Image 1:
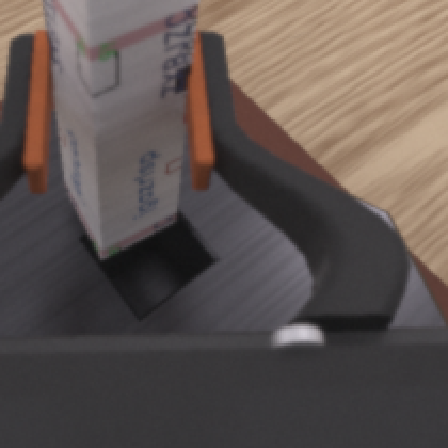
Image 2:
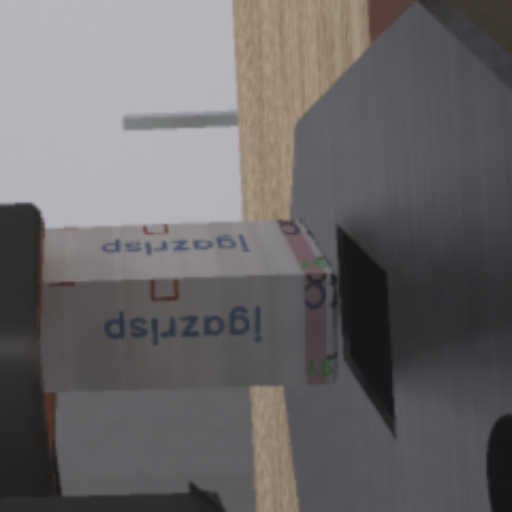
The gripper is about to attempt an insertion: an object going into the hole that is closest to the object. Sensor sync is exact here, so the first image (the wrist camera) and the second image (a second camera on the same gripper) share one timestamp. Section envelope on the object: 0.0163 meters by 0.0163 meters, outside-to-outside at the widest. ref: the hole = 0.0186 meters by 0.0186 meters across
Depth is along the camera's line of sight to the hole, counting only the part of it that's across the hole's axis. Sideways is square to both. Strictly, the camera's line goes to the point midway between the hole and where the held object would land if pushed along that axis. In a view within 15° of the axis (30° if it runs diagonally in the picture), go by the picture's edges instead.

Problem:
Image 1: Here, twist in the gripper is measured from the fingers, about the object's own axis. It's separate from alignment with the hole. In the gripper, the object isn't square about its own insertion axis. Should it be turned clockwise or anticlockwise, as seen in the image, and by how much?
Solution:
clockwise, 27°
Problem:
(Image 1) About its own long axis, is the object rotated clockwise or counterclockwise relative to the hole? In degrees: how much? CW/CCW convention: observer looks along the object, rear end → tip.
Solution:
clockwise, 8°
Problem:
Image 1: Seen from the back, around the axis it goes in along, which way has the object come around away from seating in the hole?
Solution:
Clockwise
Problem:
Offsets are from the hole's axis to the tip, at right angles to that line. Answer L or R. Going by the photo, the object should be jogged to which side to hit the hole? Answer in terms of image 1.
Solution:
R
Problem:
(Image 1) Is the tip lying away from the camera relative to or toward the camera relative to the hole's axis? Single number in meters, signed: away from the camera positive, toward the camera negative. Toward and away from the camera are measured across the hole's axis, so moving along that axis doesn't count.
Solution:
0.007
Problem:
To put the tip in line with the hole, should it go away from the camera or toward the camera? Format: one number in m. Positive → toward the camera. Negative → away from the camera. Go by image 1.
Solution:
0.007
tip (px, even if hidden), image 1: (120, 208)
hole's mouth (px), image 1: (149, 248)
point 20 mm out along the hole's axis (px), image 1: (151, 199)
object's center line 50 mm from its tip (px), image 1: (117, 52)
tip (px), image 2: (322, 296)
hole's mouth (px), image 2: (362, 320)
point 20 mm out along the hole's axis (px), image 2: (214, 325)
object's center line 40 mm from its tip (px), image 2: (52, 305)
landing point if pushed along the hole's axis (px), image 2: (341, 295)
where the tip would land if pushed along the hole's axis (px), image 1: (120, 214)
